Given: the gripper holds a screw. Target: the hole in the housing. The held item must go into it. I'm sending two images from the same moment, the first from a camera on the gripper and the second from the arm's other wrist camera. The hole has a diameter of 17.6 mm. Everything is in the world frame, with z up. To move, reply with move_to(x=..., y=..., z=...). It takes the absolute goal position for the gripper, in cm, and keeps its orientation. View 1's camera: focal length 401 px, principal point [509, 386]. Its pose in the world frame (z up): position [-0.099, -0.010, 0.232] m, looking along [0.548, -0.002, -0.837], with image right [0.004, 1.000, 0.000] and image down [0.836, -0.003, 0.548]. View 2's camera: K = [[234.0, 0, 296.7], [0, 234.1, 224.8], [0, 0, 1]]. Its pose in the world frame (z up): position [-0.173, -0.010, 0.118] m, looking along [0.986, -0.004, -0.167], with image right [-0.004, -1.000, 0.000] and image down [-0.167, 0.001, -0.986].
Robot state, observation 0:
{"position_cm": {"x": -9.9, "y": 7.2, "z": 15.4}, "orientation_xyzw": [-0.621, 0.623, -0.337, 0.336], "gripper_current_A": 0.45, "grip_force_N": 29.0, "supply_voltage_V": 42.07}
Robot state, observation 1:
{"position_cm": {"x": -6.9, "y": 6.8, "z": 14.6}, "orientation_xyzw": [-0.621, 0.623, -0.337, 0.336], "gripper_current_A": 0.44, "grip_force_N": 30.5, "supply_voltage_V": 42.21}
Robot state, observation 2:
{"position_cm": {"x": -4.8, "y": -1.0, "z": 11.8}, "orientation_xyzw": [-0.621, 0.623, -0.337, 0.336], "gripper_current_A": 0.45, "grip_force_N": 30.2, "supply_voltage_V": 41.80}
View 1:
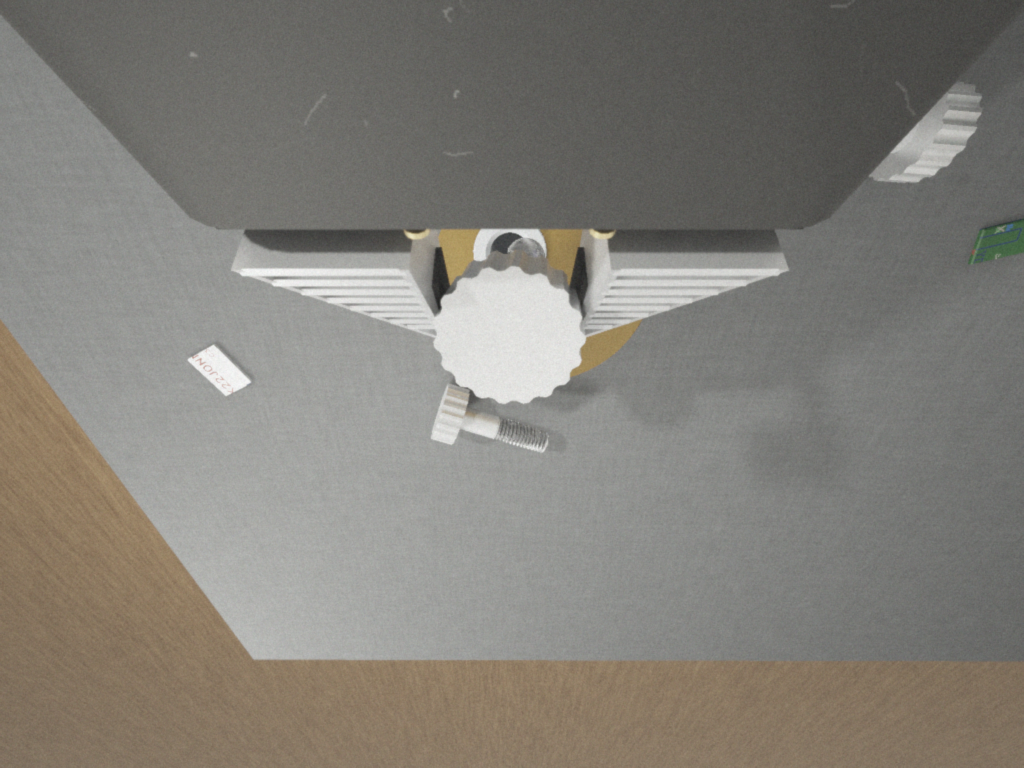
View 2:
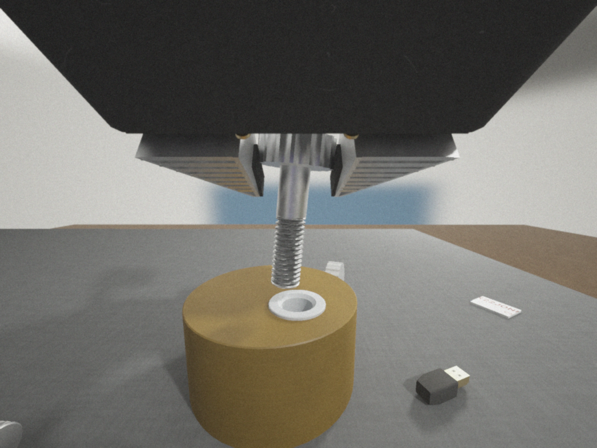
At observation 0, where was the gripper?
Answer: {"x": -9.9, "y": 7.2, "z": 15.4}
